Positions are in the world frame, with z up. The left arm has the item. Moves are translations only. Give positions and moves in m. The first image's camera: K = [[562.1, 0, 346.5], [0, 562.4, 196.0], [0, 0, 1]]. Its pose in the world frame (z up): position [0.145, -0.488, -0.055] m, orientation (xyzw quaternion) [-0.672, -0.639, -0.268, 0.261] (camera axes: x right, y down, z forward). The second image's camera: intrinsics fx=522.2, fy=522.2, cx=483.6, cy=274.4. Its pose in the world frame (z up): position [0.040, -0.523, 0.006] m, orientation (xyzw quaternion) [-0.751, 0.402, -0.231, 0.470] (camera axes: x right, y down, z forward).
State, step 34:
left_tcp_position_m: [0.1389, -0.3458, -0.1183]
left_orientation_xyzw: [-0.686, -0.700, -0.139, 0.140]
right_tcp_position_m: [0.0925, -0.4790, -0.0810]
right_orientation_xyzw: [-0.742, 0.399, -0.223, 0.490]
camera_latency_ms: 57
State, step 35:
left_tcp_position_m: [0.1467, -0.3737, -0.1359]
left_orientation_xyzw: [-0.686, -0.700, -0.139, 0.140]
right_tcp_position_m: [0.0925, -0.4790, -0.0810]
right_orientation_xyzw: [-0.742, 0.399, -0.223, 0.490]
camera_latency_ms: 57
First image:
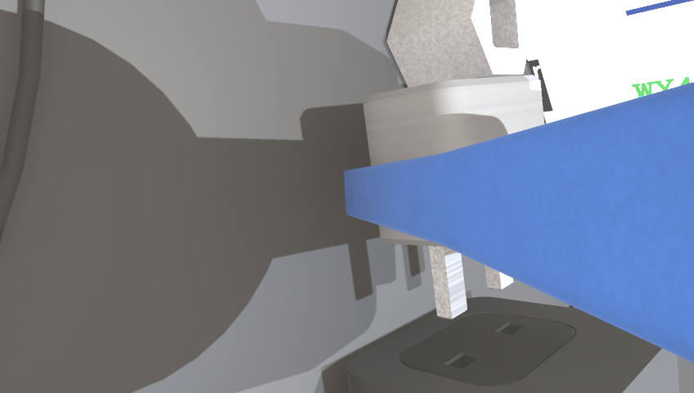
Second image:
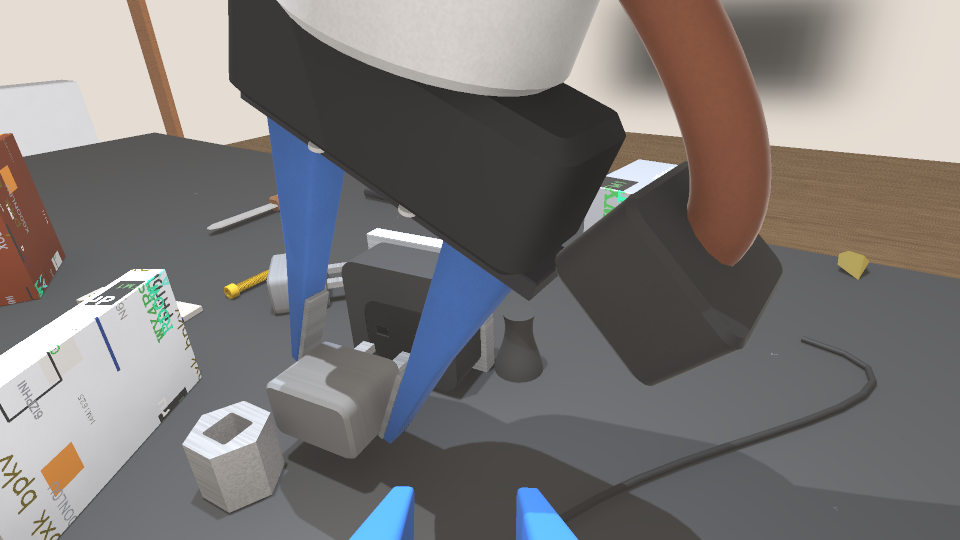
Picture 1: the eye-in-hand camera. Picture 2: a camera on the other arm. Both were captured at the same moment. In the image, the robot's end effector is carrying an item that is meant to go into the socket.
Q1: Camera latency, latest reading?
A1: 57 ms

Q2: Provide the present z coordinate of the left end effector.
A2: -0.1359 m

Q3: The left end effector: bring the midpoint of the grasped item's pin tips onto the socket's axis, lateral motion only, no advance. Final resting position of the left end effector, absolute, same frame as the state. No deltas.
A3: [0.1464, -0.3716, -0.1358]

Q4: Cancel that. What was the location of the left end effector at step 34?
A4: [0.1389, -0.3458, -0.1183]
